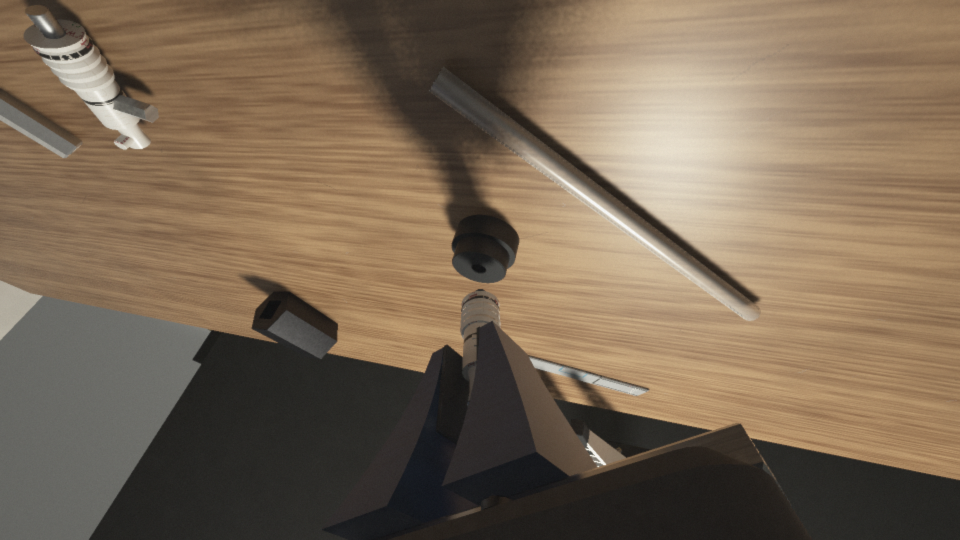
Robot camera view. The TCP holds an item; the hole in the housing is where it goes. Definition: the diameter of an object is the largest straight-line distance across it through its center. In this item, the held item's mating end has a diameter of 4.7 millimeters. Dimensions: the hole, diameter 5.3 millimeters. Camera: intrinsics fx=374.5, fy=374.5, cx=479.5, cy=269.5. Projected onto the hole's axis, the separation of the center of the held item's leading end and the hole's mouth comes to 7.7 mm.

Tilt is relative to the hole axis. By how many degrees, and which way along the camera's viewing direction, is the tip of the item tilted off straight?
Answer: 24° away from the camera

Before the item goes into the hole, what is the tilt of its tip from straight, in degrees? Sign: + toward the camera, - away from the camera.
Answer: -24°

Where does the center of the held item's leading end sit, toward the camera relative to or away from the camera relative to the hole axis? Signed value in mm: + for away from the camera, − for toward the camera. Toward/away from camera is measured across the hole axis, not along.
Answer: +2.8
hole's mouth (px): x=478, y=269
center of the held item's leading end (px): x=480, y=293
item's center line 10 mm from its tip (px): x=480, y=313
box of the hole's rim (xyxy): [471, 264, 485, 273]
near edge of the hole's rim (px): x=479, y=265
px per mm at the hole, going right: 2.9
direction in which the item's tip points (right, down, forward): [0.00, -0.61, 0.80]
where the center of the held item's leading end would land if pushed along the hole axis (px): x=485, y=275
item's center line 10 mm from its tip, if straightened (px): x=473, y=319
